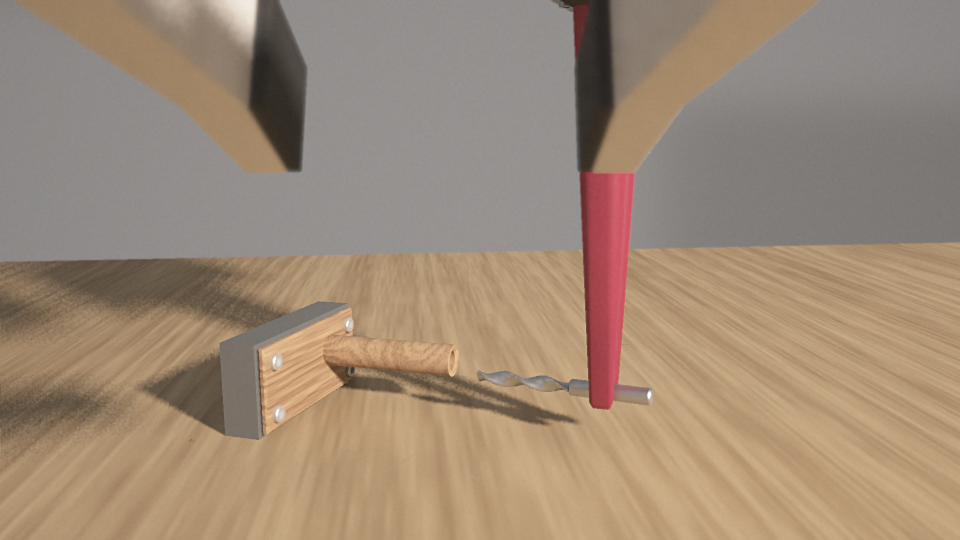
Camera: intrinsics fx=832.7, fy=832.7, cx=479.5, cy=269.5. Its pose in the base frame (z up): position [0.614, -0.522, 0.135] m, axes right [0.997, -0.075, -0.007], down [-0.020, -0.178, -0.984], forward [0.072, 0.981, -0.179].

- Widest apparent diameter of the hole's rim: 19 px
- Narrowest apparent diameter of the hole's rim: 6 px
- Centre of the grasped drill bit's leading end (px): (479, 375)
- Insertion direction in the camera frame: [-0.95, -0.05, 0.31]
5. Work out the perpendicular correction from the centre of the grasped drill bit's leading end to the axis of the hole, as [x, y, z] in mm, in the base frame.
[2.4, 5.8, 2.6]
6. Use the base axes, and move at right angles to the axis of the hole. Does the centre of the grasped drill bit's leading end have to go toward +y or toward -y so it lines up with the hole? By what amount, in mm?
+y, 6 mm
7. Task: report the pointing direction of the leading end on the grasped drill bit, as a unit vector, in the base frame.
[-0.87, 0.49, -0.01]
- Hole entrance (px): (453, 360)
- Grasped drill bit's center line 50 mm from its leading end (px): (621, 393)
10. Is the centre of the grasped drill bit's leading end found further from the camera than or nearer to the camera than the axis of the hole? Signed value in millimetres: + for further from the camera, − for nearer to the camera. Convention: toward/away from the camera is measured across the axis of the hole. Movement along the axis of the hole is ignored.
-5
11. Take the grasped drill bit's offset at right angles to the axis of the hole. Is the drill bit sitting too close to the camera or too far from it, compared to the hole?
Too close
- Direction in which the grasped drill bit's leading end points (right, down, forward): [-0.91, -0.06, 0.42]
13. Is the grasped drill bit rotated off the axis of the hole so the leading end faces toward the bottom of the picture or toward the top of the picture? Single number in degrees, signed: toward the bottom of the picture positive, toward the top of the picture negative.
-2
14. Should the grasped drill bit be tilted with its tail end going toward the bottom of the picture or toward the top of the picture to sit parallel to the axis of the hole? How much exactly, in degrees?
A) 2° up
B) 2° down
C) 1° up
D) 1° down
A
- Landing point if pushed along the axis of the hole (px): (447, 372)
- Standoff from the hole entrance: 12 mm
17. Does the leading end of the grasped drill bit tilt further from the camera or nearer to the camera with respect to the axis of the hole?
Further
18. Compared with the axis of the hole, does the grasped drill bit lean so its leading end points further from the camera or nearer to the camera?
Further
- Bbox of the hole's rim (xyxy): [450, 351, 456, 369]
